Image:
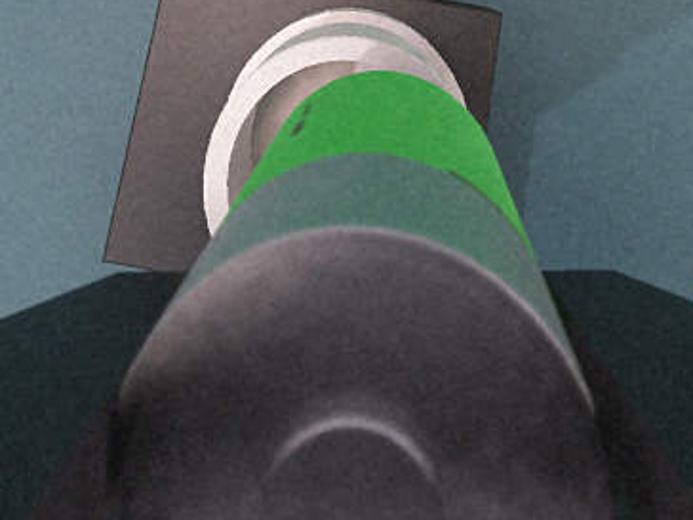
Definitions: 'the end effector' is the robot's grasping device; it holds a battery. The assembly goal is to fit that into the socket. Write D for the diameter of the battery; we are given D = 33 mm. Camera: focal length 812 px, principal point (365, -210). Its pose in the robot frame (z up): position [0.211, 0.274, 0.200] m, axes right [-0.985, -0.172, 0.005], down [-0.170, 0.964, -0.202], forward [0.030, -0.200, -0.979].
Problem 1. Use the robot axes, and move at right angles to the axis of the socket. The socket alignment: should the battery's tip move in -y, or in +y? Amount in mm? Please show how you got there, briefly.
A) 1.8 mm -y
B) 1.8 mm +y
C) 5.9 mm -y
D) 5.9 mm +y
Move right ≈ -5.5 mm, along [-0.99, -0.17, 0.00]
Move down in the image ≈ 0.9 mm, along [-0.17, 0.99, 0.00]
y: -5.5 × -0.17 + 0.9 × 0.99 = 1.8 mm
Final answer: B

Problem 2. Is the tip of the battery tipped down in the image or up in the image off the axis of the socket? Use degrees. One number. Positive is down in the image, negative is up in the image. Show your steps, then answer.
Tip at (381, 195)
50 mm back along its center line: (361, 408)
If it were straight, that would be at (396, 382)
The difference has a component of 26.5 px down in the image
At about 14.82 px/mm, that's 26.5 / 14.82 = 1.8 mm
Its rear end leans asin(1.8 / 50) = 2° that way, so its tip points up in the image
Final answer: -2

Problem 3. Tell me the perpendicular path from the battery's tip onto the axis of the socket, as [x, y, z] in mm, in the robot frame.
[5.3, 1.8, 0.0]

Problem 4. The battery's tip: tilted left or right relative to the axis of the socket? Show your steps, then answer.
Tip at (381, 195)
50 mm back along its center line: (361, 408)
If it were straight, that would be at (396, 382)
The difference has a component of 35.1 px left
At about 13.11 px/mm, that's 35.1 / 13.11 = 2.7 mm
Its rear end leans asin(2.7 / 50) = 3° that way, so its tip points right
Final answer: Right

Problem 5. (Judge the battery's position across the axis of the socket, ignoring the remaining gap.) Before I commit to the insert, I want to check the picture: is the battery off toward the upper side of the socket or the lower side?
It's off toward the upper side in the picture.

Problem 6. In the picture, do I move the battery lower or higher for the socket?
Move it lower in the picture.

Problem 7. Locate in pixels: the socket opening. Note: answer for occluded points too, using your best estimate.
(342, 181)

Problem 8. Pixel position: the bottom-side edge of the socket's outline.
(342, 309)

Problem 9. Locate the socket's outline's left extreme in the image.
(227, 181)

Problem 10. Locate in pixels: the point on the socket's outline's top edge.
(343, 60)

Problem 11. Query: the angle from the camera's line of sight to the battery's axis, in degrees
17

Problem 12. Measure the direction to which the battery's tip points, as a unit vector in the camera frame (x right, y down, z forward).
[0.05, 0.17, 0.98]

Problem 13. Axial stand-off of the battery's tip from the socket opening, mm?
Unclear from nearly end-on: about 8 to 23 mm. A side view would settle it.

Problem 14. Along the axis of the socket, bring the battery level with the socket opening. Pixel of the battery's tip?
(379, 174)

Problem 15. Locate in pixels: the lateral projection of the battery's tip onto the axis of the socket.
(340, 202)
